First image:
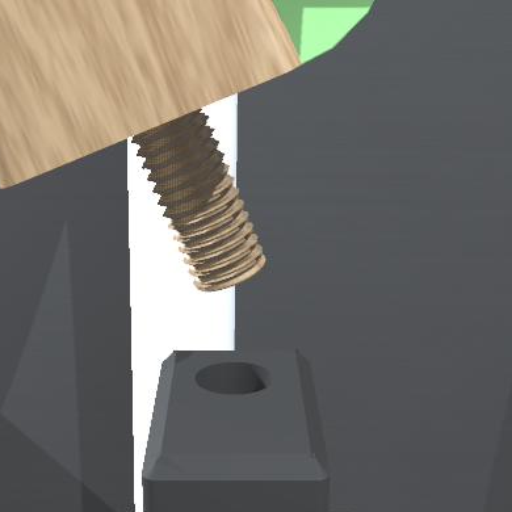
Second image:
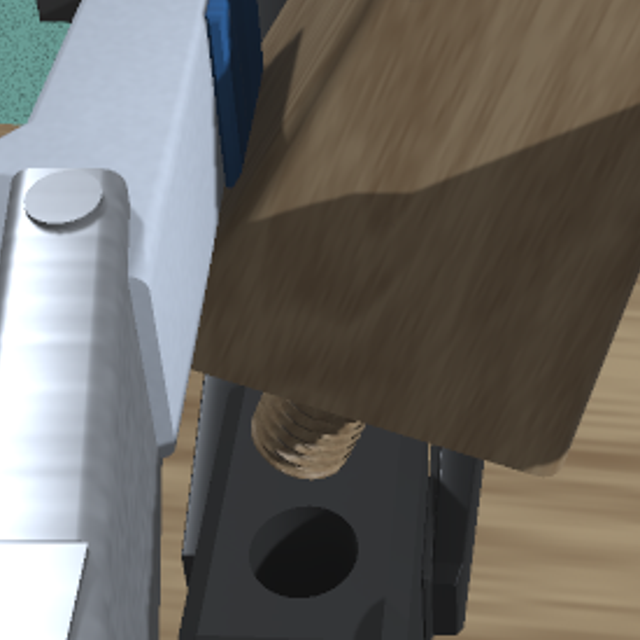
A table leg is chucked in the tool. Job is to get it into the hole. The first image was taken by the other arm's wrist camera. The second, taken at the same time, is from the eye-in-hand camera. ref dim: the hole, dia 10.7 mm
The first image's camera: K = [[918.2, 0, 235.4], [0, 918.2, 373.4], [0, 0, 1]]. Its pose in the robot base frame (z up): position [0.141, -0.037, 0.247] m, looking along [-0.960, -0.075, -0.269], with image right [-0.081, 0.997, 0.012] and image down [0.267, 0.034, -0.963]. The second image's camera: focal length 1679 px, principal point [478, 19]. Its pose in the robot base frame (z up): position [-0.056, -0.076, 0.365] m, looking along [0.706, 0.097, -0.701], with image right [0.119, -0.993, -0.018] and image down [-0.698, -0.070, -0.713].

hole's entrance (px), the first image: [234, 377]
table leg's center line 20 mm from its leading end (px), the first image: [168, 126]
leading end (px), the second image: [299, 438]
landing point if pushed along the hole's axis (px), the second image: [309, 539]
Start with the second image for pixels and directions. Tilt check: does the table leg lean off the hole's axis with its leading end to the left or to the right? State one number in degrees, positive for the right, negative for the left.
-21.6
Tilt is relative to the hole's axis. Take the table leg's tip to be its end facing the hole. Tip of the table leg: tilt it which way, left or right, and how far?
21.6° to the right
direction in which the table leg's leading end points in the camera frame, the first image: [0.37, 0.84, 0.40]
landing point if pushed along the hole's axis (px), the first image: [231, 381]
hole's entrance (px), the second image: [303, 551]
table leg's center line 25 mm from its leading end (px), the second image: [391, 255]
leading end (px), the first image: [231, 274]
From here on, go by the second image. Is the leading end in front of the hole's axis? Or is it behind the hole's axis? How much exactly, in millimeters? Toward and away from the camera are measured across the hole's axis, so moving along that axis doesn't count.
1 mm behind
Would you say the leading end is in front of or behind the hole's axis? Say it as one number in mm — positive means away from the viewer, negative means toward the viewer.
1
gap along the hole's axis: 15 mm
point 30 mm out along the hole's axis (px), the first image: [234, 154]
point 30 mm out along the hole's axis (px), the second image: [282, 336]
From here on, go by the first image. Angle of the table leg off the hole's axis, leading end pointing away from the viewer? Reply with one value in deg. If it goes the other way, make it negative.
1.2
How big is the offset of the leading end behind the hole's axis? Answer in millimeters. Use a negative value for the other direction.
-1
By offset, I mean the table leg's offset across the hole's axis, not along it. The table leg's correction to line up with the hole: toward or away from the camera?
Away
